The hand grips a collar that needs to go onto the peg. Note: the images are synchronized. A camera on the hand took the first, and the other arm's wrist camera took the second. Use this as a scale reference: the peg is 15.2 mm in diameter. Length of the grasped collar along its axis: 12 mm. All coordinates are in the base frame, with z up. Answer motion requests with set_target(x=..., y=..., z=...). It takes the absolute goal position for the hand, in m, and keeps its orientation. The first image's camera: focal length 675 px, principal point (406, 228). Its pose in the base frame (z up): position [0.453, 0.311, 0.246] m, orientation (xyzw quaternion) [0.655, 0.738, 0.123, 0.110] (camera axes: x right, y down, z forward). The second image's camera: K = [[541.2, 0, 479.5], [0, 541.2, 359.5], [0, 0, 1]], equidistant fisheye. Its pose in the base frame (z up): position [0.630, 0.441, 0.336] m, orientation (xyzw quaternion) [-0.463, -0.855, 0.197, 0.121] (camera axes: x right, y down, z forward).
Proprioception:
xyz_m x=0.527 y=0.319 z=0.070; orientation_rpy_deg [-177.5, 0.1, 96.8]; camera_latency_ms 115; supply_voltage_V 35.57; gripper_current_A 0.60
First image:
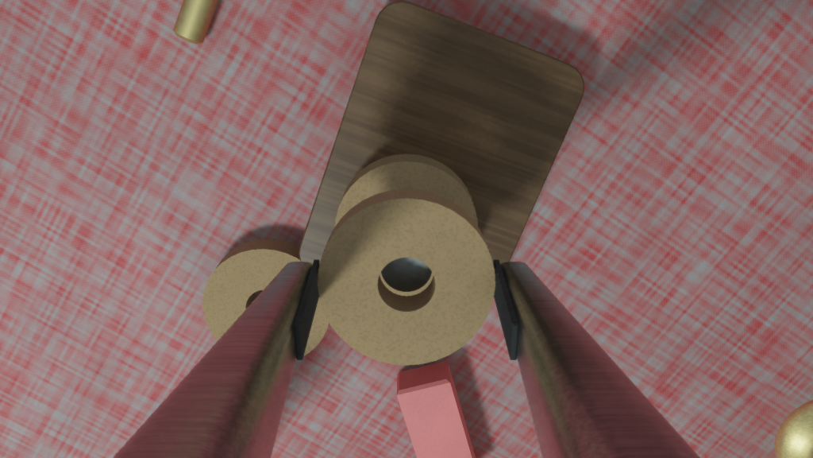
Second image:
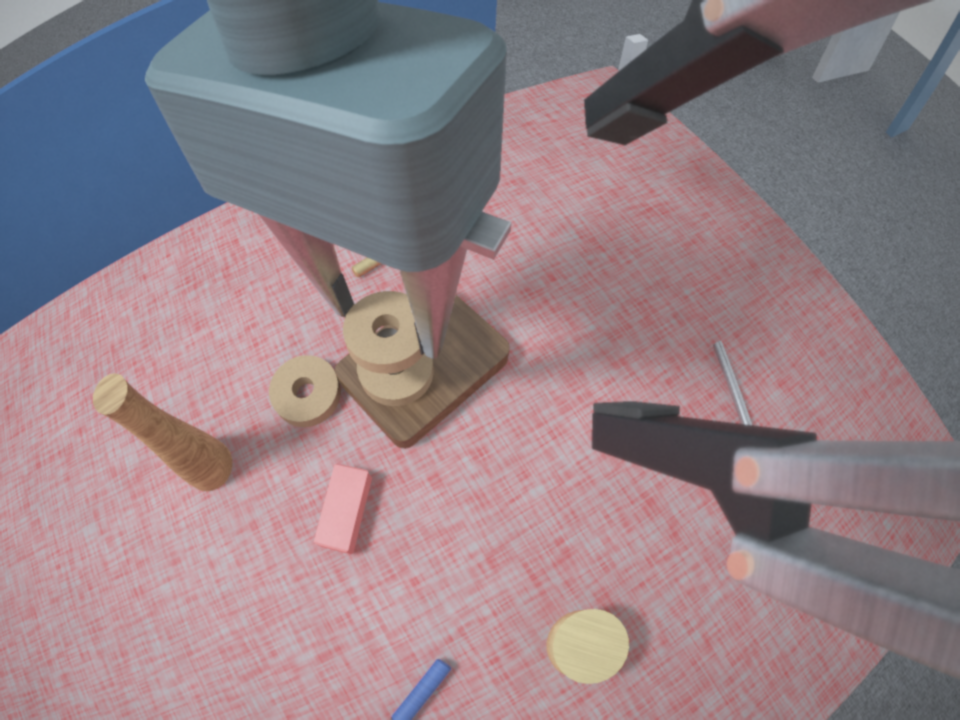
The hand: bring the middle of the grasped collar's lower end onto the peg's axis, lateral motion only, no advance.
set_target(x=0.527, y=0.319, z=0.070)
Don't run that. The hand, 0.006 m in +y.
set_target(x=0.527, y=0.325, z=0.070)
